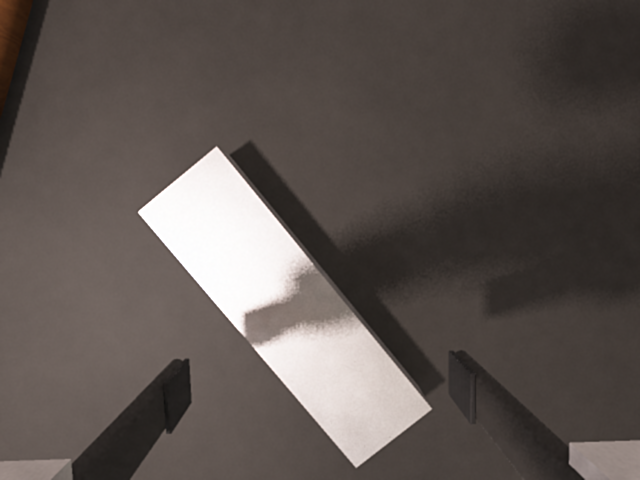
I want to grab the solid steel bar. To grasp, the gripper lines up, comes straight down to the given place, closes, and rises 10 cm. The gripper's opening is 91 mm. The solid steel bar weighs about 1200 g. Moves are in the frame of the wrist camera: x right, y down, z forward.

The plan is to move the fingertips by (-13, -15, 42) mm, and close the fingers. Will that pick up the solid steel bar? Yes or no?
No

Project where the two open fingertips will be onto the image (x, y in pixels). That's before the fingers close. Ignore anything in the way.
(194, 312) and (388, 307)

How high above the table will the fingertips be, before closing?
15 mm

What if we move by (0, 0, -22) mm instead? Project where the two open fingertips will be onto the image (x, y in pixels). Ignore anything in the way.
(163, 410) and (475, 400)

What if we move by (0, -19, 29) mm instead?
(214, 310) and (424, 304)

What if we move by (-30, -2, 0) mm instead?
(104, 375) and (362, 368)

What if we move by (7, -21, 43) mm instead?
(238, 300) and (430, 294)

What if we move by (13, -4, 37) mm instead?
(247, 340) and (446, 334)

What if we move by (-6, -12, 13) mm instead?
(187, 335) and (420, 328)
